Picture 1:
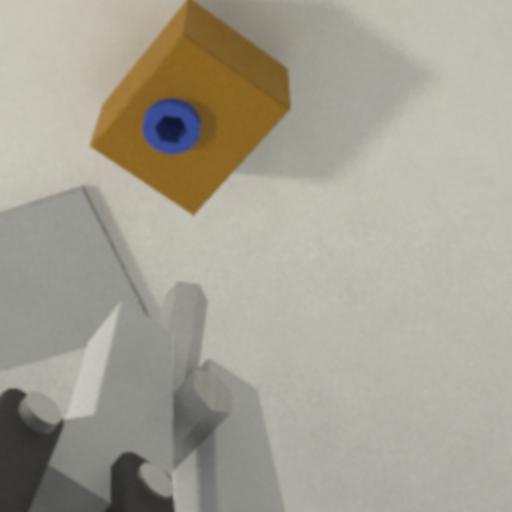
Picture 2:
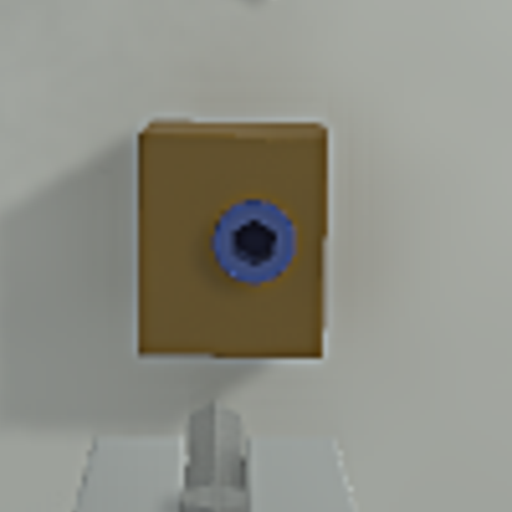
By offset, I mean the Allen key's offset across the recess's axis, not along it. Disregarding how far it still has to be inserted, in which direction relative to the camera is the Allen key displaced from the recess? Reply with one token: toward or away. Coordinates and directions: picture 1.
toward
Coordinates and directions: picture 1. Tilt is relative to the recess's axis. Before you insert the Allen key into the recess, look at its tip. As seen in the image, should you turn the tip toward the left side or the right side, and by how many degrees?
The left side, 3 degrees
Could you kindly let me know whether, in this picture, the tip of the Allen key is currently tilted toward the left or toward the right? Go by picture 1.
The tip is tilted toward the right.
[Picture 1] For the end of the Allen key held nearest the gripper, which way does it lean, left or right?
left
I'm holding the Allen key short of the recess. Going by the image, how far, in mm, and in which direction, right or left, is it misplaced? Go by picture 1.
8 mm, right
